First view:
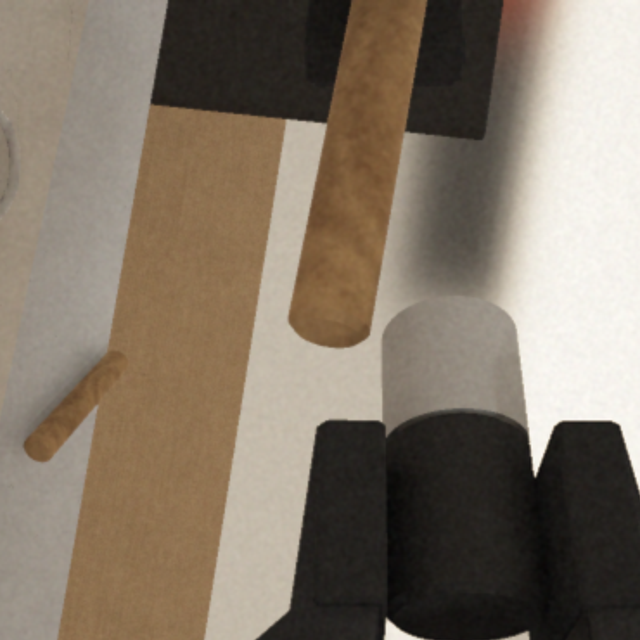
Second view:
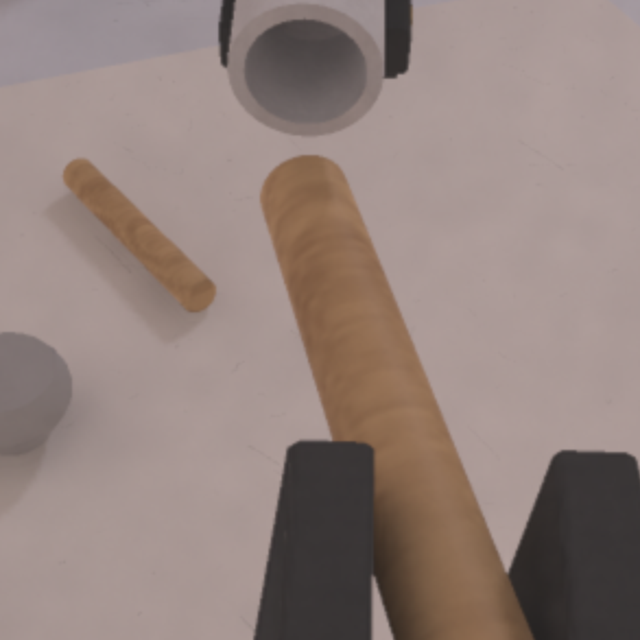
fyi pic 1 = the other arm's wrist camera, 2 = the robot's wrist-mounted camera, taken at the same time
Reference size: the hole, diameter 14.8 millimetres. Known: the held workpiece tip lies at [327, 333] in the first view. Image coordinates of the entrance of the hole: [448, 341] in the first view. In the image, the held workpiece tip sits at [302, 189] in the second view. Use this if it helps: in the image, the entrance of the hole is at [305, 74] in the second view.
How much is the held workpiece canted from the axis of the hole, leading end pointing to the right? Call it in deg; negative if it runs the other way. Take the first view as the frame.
-9
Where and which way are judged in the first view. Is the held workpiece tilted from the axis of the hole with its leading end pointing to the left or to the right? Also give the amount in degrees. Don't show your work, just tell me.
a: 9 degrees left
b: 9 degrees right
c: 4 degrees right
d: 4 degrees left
a
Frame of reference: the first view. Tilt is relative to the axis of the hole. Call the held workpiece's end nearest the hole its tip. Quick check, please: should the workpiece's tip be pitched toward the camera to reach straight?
Yes
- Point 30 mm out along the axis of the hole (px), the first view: [439, 190]
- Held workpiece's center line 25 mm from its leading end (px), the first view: [356, 181]
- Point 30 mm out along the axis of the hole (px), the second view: [292, 262]
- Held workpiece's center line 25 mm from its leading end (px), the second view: [345, 311]
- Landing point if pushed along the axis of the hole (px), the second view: [302, 181]
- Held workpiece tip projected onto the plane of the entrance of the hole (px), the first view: [327, 342]
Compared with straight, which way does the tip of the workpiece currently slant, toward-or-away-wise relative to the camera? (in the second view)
Away from the camera
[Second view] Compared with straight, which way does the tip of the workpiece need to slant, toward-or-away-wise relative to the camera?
Toward the camera
